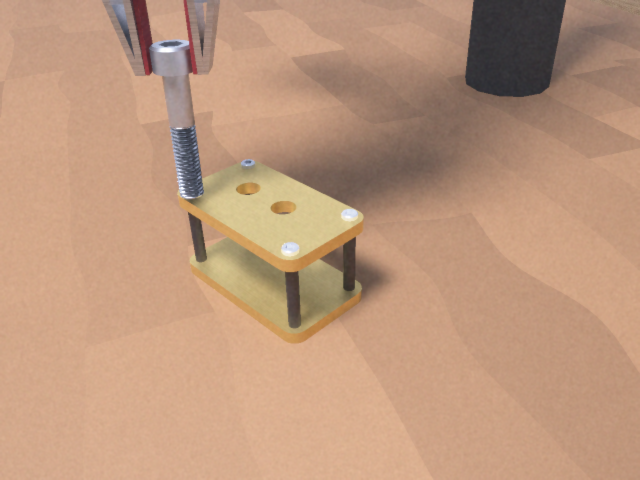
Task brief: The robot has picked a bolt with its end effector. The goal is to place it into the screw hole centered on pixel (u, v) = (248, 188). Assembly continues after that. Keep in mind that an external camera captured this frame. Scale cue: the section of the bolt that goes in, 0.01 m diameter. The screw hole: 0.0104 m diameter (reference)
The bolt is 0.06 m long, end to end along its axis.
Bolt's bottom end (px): [192, 194]
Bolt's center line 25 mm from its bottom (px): [183, 135]
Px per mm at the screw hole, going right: 2.4
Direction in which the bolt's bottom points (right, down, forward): [0.02, 0.86, 0.51]
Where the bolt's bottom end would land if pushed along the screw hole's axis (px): [192, 199]

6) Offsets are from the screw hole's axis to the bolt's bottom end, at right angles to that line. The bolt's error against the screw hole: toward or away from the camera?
Toward

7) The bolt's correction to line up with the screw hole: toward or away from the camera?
Away

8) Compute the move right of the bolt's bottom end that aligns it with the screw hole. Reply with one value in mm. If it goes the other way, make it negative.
23.1

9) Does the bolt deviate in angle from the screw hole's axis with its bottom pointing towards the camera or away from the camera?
Towards

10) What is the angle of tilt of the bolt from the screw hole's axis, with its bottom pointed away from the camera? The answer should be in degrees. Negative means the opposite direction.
-4
